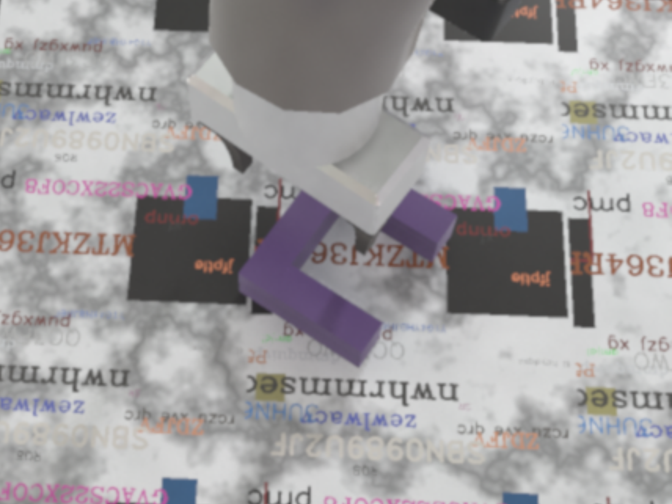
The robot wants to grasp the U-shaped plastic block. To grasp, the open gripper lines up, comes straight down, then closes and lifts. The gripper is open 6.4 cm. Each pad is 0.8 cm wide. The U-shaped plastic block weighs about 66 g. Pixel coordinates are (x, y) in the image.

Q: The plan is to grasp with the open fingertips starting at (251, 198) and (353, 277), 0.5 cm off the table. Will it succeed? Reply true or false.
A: true
